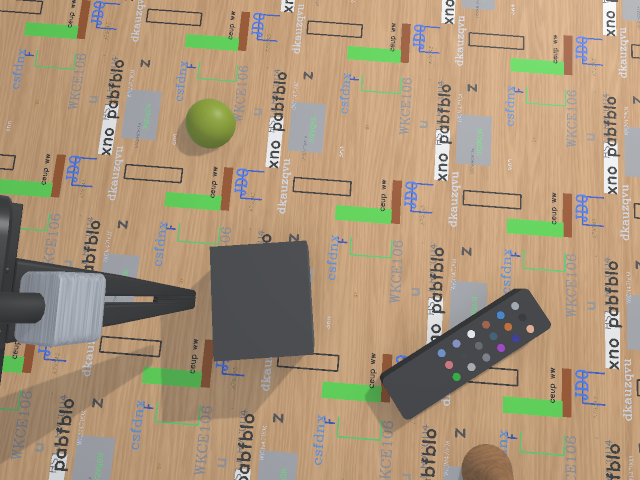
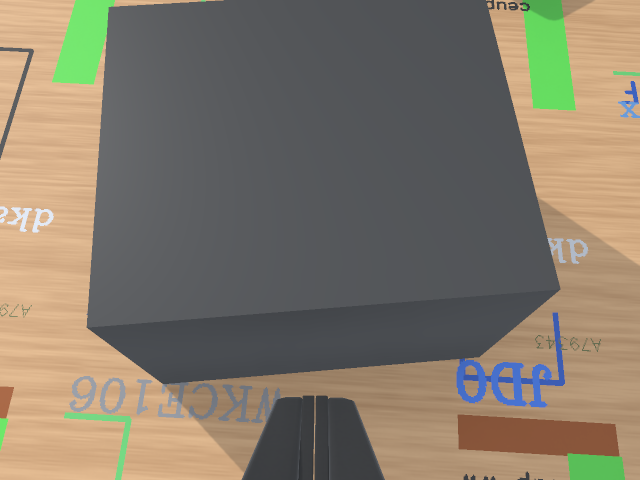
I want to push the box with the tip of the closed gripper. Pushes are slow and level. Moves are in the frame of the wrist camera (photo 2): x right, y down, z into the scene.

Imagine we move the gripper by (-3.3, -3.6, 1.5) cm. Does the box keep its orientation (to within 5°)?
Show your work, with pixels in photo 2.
The push goes from (315, 409) to (166, 227).
In photo 2, it goes mostly up.
The center of mass is at (311, 198). Projected to the push's height, it's at (311, 157).
The push's line passes left of the center of mass.
Pushing up, left of the center of mass, turns it clockwise.
Answer: No

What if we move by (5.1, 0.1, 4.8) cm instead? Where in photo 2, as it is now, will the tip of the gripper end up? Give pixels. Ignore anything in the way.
(504, 363)

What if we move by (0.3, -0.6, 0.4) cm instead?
(332, 373)
